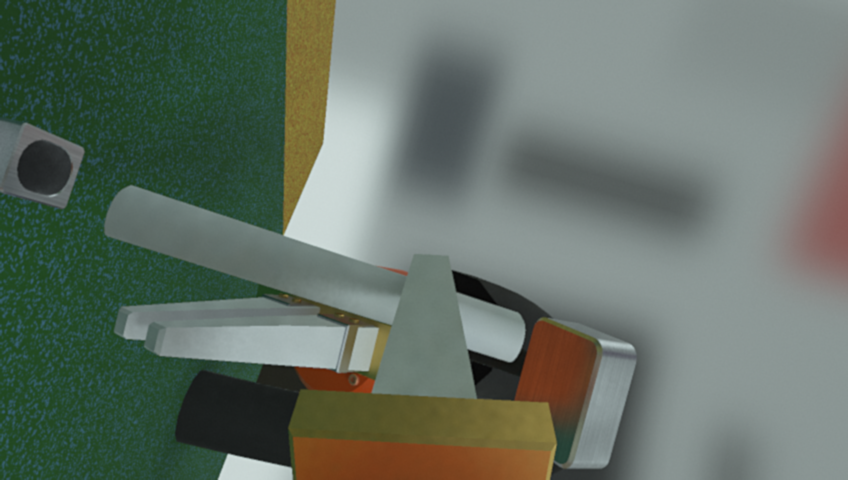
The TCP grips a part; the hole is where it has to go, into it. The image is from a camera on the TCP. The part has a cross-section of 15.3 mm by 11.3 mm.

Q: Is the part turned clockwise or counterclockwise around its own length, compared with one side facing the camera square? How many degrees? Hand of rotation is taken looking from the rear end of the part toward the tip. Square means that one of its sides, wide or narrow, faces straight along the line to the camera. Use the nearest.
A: 21° counterclockwise

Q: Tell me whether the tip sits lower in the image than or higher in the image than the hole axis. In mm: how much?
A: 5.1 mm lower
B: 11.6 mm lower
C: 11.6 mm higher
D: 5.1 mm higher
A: A

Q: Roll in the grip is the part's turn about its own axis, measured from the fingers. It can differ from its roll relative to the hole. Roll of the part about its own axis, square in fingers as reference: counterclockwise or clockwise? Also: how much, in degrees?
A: 11° clockwise

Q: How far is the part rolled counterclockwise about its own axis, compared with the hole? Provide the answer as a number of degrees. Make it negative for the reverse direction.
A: +21

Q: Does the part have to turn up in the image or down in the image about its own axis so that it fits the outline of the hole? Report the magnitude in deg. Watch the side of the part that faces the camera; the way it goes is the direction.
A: 21° up

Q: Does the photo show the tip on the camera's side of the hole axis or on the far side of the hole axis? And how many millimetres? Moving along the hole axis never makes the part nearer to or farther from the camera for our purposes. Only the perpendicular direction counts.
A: 3.5 mm to the far side

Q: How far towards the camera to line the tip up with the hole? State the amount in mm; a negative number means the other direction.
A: +3.5

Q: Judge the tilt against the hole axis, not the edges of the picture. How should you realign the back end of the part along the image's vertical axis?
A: Tilt it up

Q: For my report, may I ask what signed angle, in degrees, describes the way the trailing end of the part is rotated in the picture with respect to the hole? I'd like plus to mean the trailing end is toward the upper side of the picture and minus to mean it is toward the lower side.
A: -4°

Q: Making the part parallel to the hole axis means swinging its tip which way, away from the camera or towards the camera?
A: Away

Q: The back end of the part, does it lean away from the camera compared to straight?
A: Yes

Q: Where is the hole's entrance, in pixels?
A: (46, 168)

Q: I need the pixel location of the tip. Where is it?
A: (119, 210)

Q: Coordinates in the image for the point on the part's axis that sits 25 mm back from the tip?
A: (226, 244)

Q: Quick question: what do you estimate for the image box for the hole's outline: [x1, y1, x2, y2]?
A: [18, 141, 72, 195]

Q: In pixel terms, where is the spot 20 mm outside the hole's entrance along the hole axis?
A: (123, 188)

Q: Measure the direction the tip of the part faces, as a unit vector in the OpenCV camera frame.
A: [-0.93, -0.32, -0.17]

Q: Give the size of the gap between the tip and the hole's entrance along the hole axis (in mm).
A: 18.2

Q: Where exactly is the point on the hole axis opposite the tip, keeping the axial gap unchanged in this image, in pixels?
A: (116, 186)

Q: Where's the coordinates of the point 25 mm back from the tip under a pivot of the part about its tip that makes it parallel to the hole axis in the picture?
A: (218, 236)

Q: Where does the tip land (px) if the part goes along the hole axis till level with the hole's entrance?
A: (51, 192)
